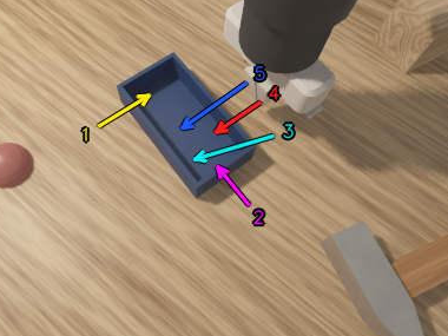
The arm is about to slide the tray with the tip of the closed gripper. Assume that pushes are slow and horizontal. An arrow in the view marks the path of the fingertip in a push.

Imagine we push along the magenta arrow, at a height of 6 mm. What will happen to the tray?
It slides along with almost no turn.
